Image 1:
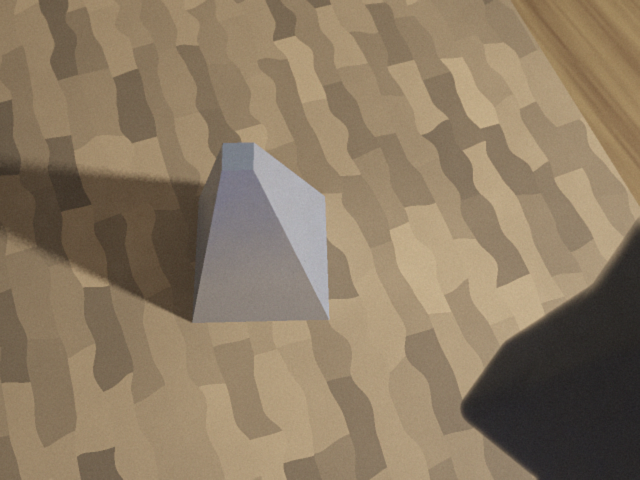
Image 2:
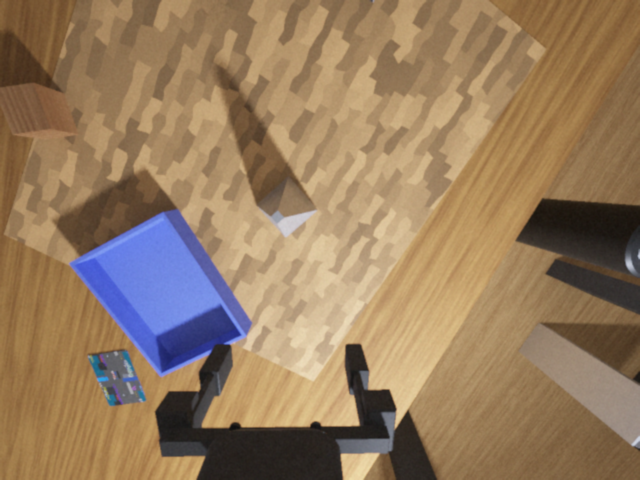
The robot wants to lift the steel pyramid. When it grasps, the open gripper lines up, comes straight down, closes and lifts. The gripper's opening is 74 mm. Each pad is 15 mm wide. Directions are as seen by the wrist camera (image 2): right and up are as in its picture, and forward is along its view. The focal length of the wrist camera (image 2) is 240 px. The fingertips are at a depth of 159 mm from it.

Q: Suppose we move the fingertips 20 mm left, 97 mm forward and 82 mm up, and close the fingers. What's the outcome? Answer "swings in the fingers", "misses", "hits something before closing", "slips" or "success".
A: slips

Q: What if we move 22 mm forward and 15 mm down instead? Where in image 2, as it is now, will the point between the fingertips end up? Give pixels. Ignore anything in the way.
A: (292, 361)

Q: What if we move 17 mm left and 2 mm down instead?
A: (263, 358)
